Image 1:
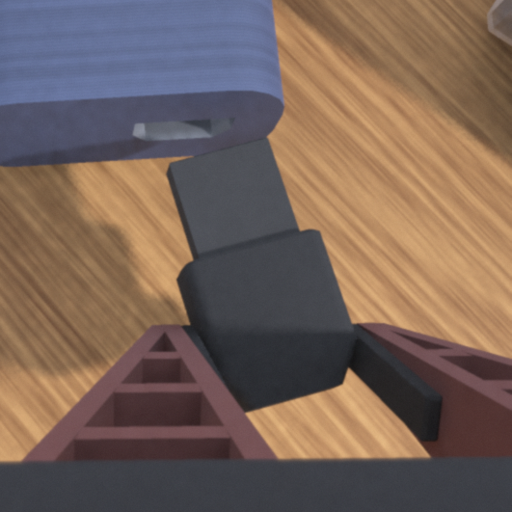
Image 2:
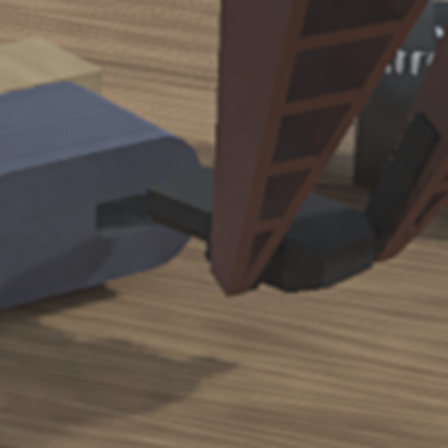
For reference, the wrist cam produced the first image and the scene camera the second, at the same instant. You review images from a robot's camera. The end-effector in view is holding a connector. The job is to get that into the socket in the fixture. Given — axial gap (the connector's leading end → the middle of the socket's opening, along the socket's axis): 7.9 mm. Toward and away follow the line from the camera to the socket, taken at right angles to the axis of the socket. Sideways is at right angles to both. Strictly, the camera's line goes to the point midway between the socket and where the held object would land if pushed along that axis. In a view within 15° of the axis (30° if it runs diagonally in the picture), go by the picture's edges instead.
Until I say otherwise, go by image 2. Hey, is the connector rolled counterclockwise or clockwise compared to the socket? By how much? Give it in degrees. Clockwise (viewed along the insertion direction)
0 degrees
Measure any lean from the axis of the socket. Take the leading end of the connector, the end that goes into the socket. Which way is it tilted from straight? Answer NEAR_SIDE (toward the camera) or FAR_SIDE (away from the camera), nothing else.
NEAR_SIDE
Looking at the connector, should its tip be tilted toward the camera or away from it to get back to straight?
away
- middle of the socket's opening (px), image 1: (182, 130)
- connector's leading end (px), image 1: (214, 158)
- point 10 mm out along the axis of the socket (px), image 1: (187, 184)
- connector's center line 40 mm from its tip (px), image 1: (289, 387)
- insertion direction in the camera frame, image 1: [-0.06, -0.98, 0.19]
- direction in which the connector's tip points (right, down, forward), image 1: [-0.27, -0.95, 0.19]
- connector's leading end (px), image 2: (174, 195)
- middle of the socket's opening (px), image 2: (131, 214)
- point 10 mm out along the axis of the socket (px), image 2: (163, 232)
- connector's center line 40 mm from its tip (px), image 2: (341, 258)
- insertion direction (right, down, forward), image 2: [-0.57, -0.29, 0.77]
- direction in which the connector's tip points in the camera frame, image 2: [-0.73, -0.24, 0.64]
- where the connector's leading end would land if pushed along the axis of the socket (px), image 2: (149, 181)
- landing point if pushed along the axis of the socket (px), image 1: (209, 114)
